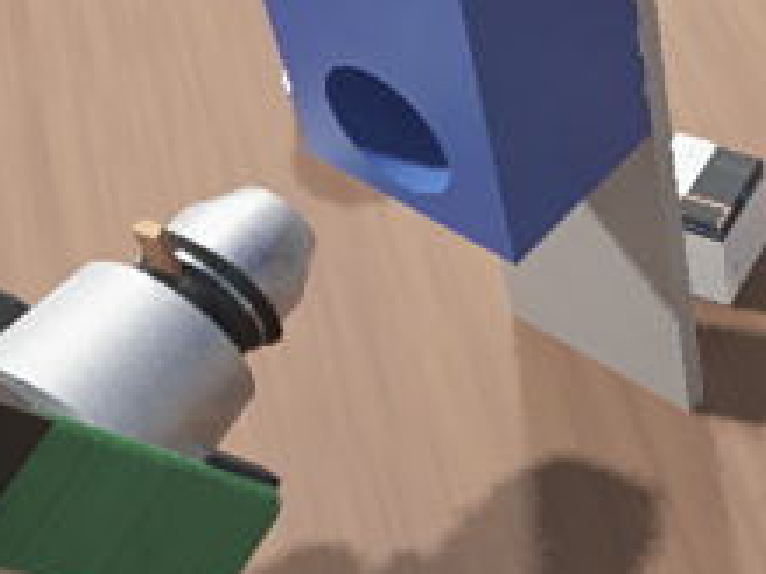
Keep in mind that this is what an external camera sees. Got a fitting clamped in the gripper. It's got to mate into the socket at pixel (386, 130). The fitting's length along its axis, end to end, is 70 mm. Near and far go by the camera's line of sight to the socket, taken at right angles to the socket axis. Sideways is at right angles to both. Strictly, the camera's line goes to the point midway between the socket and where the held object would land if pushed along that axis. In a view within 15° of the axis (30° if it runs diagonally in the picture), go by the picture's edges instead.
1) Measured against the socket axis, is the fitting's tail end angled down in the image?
yes
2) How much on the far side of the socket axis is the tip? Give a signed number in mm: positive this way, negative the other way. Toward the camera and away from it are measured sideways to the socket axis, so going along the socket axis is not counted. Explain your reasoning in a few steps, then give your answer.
Tip at (278, 219), socket at (386, 130)
Gap along the axis ≈ 3.0 mm
Pushed straight in, it lands at (291, 208)
Its miss has a component of 122.8 px farther from the camera
Scale that way ≈ 2.36 px/mm
Offset = 122.8 / 2.36 = 52.0 mm
So: 52.0
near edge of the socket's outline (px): (413, 107)
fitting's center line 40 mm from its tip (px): (112, 393)
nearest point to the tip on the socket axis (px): (372, 142)
